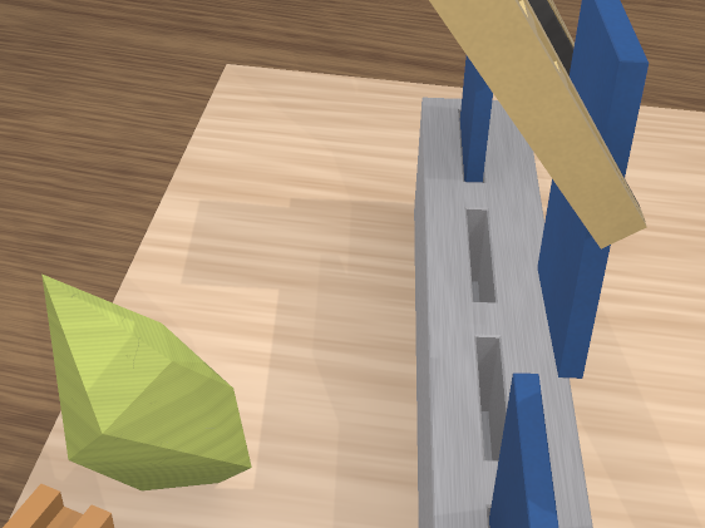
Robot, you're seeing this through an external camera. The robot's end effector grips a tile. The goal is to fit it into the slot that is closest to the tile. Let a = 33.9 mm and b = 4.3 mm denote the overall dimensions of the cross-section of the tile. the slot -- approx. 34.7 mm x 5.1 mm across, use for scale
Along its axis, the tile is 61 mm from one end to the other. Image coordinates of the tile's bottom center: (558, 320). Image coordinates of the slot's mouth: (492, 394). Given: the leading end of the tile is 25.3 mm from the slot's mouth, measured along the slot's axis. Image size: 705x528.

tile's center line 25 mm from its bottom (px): (579, 207)
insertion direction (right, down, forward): [-0.03, 0.76, 0.65]
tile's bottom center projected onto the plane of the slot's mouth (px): (540, 410)
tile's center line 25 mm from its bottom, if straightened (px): (578, 215)
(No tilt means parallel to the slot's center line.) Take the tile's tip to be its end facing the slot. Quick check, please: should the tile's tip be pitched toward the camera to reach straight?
No
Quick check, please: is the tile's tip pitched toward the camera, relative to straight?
Yes
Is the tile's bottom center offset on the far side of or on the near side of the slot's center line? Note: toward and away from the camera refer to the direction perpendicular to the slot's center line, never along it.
near side
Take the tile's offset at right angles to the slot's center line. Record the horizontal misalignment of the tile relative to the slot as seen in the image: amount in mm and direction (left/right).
10 mm right
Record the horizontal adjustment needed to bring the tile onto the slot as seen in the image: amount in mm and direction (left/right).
10 mm left
